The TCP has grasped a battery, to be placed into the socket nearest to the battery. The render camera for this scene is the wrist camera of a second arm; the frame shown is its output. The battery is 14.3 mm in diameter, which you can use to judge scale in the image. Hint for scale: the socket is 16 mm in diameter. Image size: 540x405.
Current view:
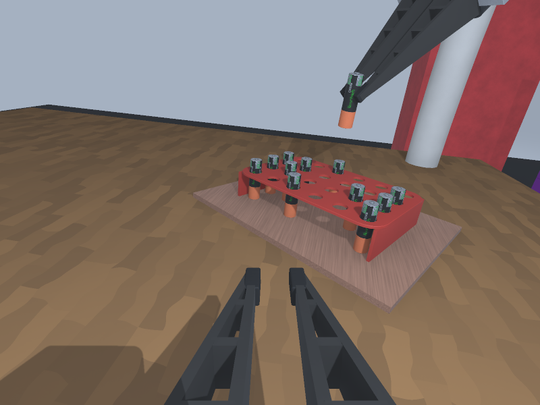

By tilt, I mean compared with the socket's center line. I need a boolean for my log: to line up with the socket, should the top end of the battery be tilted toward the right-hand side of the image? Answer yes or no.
no
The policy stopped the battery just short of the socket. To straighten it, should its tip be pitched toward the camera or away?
Its tip should be pitched toward the camera.
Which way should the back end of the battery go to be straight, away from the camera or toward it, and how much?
Away from the camera, 7.0 degrees.
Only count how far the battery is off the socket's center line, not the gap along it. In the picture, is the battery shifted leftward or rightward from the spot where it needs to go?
It's shifted rightward.
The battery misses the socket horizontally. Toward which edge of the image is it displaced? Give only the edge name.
right
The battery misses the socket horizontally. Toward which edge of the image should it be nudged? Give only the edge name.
left
